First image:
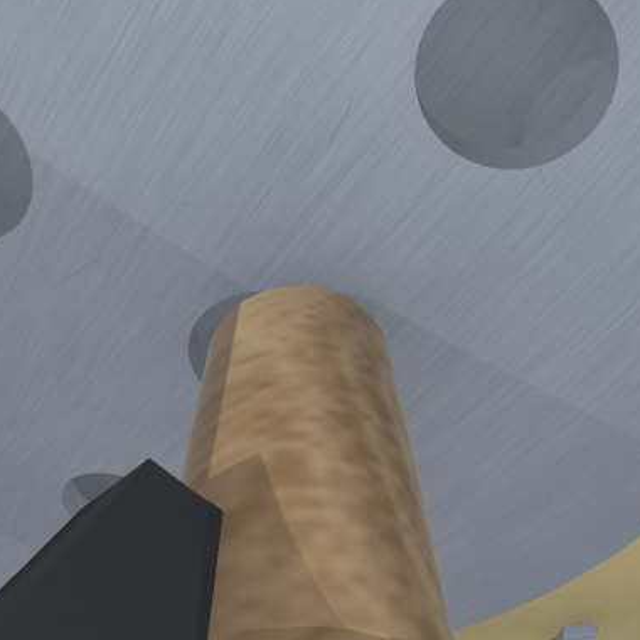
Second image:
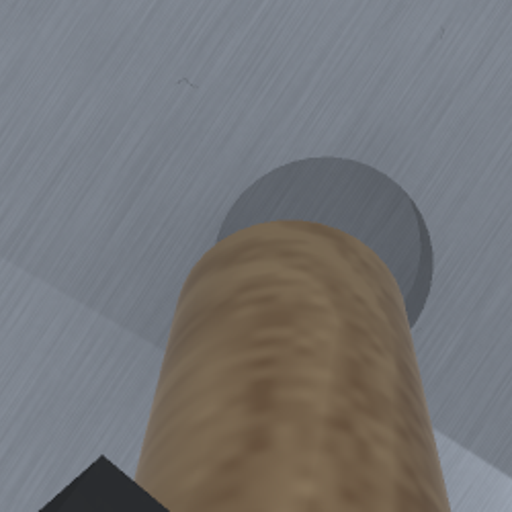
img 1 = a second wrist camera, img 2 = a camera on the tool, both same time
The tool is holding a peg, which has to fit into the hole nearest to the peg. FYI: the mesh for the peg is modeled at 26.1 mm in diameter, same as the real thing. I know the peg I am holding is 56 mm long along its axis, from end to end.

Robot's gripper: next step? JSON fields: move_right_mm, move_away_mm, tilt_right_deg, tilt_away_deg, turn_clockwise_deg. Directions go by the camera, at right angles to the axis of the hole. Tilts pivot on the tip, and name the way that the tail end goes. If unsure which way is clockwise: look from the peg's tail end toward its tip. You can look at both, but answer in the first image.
{"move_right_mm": -4.0, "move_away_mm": 5.0, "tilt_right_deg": -3, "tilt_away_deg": 11, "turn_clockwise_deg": 0}
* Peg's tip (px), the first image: (298, 366)
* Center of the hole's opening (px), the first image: (272, 359)
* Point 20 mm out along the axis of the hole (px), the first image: (256, 456)
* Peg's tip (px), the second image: (290, 326)
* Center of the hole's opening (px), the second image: (323, 266)
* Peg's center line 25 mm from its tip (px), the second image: (289, 496)
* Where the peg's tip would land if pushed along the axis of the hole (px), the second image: (286, 305)
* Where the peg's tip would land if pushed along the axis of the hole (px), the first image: (301, 338)
